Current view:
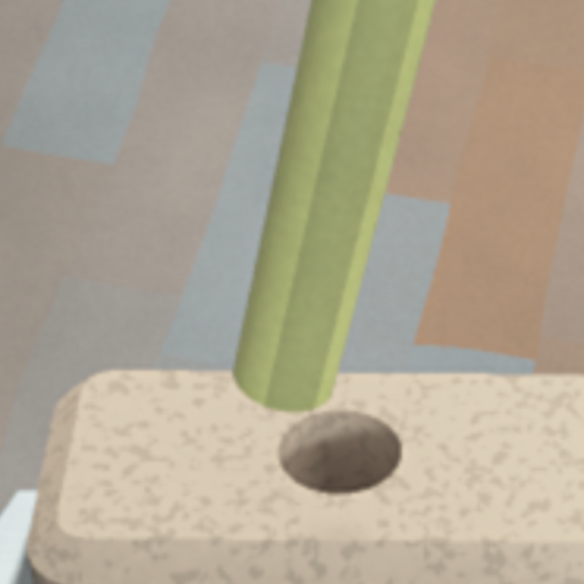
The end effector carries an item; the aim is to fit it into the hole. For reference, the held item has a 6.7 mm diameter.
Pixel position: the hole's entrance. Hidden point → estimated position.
[340, 451]
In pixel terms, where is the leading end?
[283, 378]
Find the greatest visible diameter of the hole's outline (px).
124 px
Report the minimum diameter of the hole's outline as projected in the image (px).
84 px
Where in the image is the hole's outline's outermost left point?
[277, 453]
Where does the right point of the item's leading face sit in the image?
[333, 386]
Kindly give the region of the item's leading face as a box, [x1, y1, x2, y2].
[232, 346, 333, 412]
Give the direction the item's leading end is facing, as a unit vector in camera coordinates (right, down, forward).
[-0.24, 0.70, 0.67]
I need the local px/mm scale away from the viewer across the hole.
9.9
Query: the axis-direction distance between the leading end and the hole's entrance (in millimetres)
8.3 mm
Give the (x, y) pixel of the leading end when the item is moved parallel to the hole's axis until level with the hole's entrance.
[288, 471]
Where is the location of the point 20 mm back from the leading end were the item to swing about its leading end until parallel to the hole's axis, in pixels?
[267, 111]
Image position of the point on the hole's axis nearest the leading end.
[337, 358]
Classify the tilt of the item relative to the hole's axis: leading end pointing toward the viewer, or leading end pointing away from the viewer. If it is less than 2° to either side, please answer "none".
none
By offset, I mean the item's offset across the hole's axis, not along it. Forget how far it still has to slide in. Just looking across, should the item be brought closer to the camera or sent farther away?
farther away
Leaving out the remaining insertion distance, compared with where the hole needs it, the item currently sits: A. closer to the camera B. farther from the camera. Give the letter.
A
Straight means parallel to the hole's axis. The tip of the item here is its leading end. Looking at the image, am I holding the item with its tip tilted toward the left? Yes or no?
Yes
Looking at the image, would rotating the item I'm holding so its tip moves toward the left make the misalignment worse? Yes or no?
Yes
